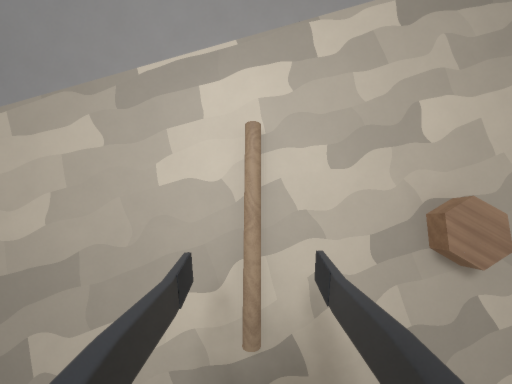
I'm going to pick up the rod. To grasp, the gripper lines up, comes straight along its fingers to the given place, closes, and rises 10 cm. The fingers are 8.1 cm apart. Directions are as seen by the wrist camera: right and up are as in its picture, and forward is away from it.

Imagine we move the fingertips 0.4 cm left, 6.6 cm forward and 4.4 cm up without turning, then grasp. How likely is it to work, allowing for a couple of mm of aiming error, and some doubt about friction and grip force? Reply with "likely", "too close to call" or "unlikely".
too close to call

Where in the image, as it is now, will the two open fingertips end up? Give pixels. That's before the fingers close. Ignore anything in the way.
[209, 197] and [292, 196]

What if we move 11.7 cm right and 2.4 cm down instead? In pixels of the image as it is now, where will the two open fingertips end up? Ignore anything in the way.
[370, 303] and [491, 301]

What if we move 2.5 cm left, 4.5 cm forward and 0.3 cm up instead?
[180, 244] and [272, 243]

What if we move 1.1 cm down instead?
[192, 283] and [315, 281]
